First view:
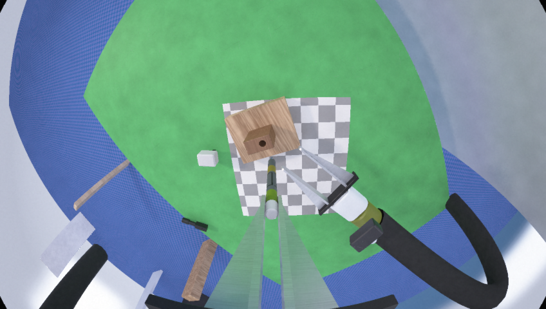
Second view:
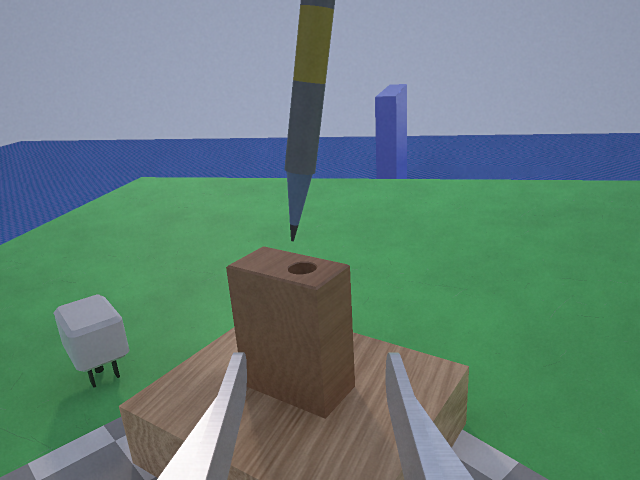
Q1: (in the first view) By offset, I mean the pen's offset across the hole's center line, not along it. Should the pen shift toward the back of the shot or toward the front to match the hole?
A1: Toward the front

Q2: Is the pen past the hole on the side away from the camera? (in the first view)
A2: Yes

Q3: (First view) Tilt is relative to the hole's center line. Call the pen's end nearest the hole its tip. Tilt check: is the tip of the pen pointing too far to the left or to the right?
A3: left

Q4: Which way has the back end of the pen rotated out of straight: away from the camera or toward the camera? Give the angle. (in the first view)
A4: Toward the camera, 10°

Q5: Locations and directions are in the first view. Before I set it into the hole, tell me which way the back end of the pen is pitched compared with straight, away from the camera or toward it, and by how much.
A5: Toward the camera by 10°

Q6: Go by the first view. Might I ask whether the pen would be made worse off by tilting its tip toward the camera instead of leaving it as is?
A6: No

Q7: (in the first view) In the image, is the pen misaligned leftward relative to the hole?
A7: No

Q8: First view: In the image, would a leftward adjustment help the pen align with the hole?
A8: Yes
